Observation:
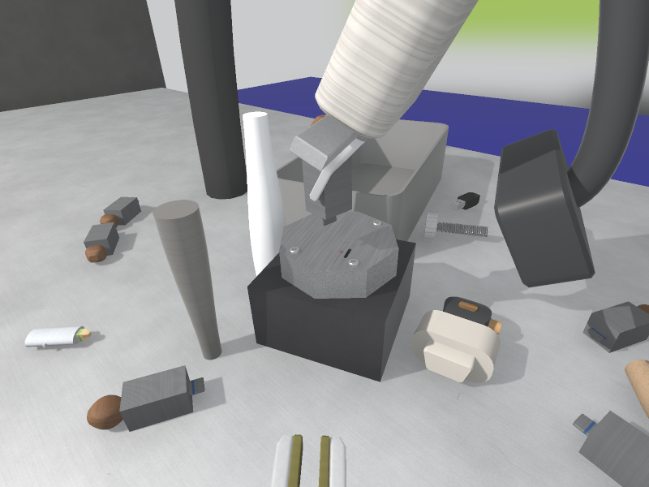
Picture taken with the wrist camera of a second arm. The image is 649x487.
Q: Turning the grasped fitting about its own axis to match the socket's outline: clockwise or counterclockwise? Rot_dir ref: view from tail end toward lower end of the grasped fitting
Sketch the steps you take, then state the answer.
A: Across its lower end, its midline runs from (323, 225) to (335, 220)
Matched to the socket, that would run from (326, 226) to (332, 219)
So it's rolled about 28° clockwise
So: counterclockwise
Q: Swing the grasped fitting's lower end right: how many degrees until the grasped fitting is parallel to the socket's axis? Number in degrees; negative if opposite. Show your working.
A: Lower end at (329, 223)
50 mm back along its center line: (325, 130)
If it were straight, that would be at (328, 131)
The difference has a component of 2.8 px left
At about 2.06 px/mm, that's 2.8 / 2.06 = 1.4 mm
Its tail end leans asin(1.4 / 50) = 2° that way, so its lower end points right
So: -2
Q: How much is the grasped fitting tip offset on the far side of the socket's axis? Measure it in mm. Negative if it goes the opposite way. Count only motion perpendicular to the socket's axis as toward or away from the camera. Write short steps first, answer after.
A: Lower end at (329, 223), socket at (347, 253)
Gap along the axis ≈ 17.5 mm
Pushed straight in, it lands at (330, 249)
Its miss has a component of 3.6 px away from the camera
Scale that way ≈ 0.95 px/mm
Offset = 3.6 / 0.95 = 3.8 mm
So: 3.8
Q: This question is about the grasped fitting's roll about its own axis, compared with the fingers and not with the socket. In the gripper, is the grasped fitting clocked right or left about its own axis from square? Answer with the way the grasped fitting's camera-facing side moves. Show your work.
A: Across its lower end, its midline runs from (323, 225) to (335, 220)
Square in the fingers, that would run from (326, 226) to (332, 219)
So it's rolled about 28° left
So: left
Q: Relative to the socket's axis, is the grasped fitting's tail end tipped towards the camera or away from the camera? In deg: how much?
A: 2 deg away
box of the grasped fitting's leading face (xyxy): [322, 220, 336, 226]
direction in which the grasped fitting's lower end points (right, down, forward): [0.05, 0.87, 0.49]
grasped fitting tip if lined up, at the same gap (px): (347, 226)
